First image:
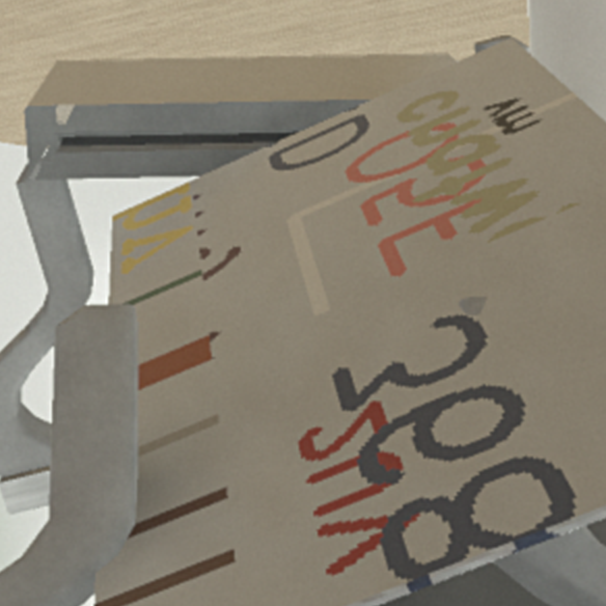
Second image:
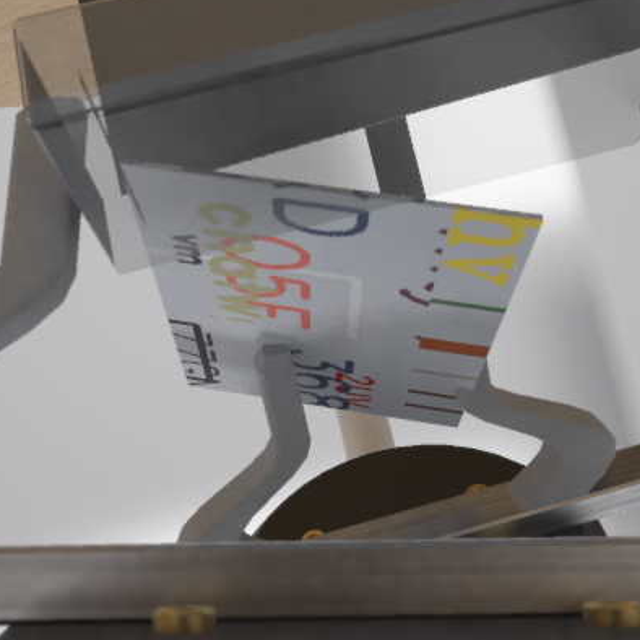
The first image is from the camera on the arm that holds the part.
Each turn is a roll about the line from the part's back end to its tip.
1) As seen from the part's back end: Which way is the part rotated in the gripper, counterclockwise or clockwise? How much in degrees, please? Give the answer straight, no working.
counterclockwise, 23°
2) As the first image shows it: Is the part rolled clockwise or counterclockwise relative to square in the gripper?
counterclockwise
